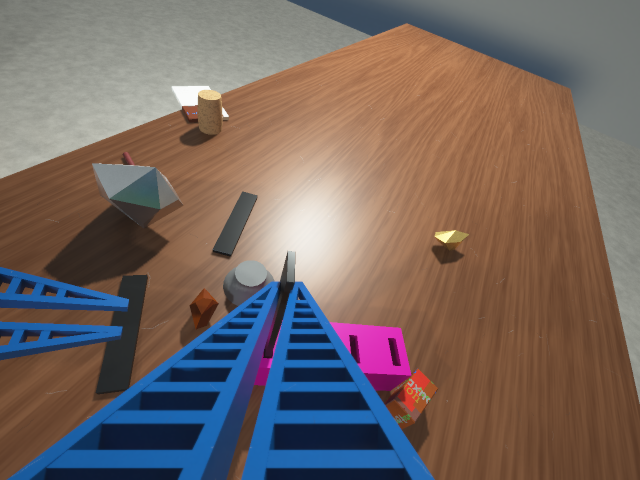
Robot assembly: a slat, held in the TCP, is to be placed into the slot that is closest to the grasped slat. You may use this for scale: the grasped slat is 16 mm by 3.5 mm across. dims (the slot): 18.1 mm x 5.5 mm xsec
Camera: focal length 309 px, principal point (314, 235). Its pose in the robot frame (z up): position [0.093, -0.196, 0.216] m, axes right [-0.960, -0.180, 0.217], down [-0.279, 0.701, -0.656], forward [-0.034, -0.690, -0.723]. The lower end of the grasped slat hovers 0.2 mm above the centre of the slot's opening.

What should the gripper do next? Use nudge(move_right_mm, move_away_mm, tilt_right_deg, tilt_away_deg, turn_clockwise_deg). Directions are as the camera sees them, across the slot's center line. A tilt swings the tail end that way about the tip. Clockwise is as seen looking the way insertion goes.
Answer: nudge(0.1, 0.2, 0, 0, 0)
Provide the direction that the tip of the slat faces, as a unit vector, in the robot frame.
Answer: [0.01, 0.00, -1.00]
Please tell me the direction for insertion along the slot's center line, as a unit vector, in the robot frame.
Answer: [0.00, 0.00, -1.00]
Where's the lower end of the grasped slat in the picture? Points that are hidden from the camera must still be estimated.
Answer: (268, 343)
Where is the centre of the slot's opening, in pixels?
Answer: (269, 343)
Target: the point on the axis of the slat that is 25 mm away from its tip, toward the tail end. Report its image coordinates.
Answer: (274, 324)
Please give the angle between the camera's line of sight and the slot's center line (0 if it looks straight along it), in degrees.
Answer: 23
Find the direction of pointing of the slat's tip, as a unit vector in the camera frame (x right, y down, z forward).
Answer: [-0.22, 0.66, 0.72]
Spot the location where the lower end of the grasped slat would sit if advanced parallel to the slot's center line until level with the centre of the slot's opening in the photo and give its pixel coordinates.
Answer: (268, 343)
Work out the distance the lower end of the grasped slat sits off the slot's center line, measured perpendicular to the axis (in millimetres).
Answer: 0
